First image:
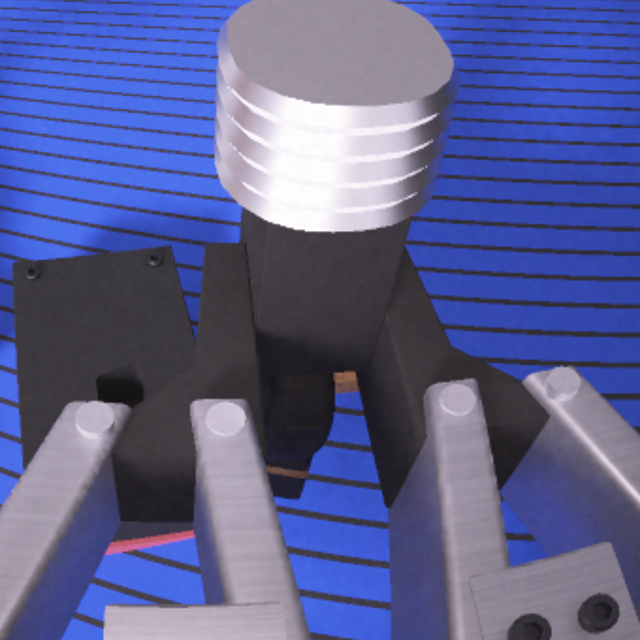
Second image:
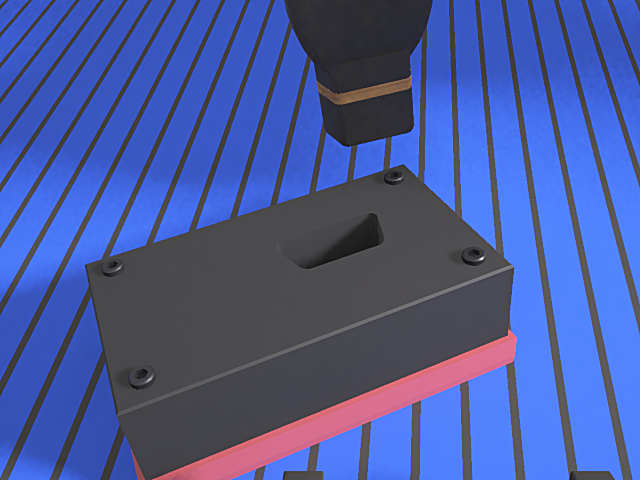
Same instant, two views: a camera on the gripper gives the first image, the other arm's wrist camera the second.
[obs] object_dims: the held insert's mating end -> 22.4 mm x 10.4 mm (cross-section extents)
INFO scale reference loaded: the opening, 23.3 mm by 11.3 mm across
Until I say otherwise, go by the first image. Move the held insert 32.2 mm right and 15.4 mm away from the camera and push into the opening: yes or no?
No. That move goes the wrong way. Swing the held insert's rear end 3° towards the camera, pivoting on its tip. Turn it 11° counterclockwise, as seen from its rear end. Shift the held insert 32.2 mm left and 15.4 mm away from the camera. Then push it straight in.
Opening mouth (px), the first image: [124, 405]
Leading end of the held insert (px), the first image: [270, 457]
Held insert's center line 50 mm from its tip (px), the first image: [299, 308]
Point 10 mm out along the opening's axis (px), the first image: [122, 383]
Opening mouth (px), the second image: [334, 241]
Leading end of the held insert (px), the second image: [373, 130]
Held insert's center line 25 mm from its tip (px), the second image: [362, 29]
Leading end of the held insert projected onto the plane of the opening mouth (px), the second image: [375, 153]
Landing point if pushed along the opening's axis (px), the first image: [267, 470]
